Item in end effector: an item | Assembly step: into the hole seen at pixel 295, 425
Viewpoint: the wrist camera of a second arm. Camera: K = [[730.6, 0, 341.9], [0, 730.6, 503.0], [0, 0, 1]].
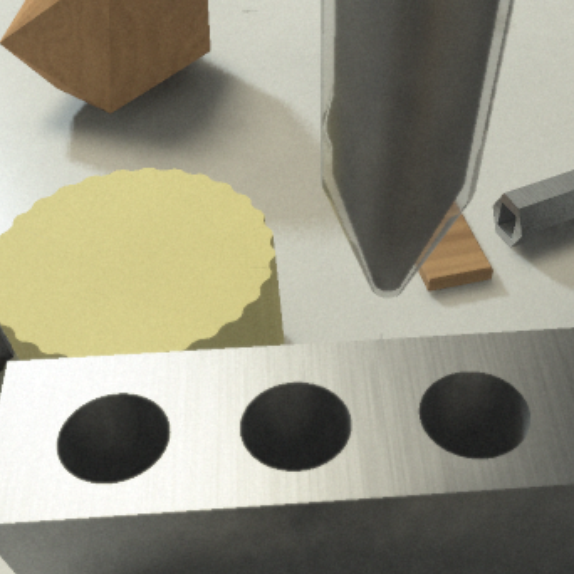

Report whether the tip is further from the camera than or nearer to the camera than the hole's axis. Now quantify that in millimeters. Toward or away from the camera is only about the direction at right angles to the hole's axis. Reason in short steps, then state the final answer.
Tip at (386, 286), hole at (295, 425)
Gap along the axis ≈ 27.3 mm
Pushed straight in, it lands at (378, 418)
Its miss has a component of 4.9 px further from the camera
Scale that way ≈ 4.99 px/mm
Offset = 4.9 / 4.99 = 1.0 mm
Answer: further, 1.0 mm

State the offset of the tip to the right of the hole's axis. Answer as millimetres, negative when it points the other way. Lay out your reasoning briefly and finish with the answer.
Tip at (386, 286), hole at (295, 425)
Gap along the axis ≈ 27.3 mm
Pushed straight in, it lands at (378, 418)
Its miss has a component of 83.1 px to the right
Scale that way ≈ 6.28 px/mm
Offset = 83.1 / 6.28 = 13.2 mm
Answer: 13.2

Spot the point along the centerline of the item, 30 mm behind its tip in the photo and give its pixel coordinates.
(412, 35)

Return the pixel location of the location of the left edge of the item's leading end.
(370, 285)

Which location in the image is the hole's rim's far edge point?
(296, 382)

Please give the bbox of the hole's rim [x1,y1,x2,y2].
[240, 382, 351, 471]

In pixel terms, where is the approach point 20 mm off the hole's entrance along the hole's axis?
(287, 334)

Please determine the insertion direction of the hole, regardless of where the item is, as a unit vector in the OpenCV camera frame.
[0.00, 0.52, 0.85]

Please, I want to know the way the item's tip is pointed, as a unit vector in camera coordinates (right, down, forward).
[-0.03, 0.52, 0.85]

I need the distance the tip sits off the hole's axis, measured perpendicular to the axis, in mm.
13.3 mm
